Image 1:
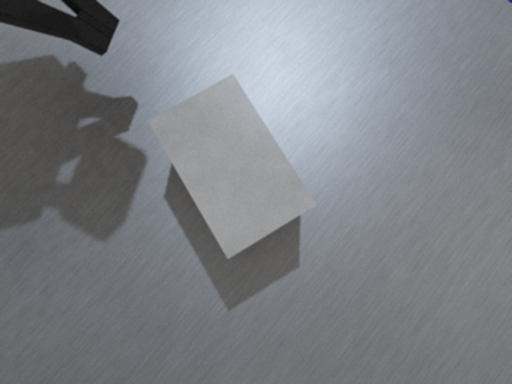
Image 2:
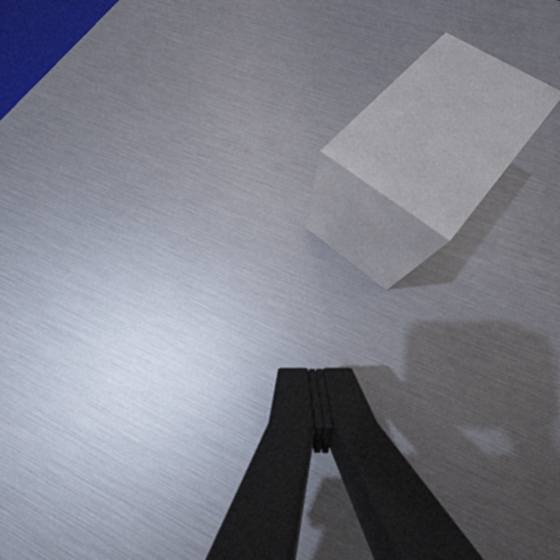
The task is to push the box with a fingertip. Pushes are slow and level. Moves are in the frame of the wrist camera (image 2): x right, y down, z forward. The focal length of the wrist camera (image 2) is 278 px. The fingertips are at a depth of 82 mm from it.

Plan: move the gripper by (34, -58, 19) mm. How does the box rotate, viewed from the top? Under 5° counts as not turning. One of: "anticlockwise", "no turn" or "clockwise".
no turn

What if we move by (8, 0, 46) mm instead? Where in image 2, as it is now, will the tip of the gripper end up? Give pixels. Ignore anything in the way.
(320, 344)

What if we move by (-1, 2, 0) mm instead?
(310, 389)

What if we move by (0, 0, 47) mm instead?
(301, 343)
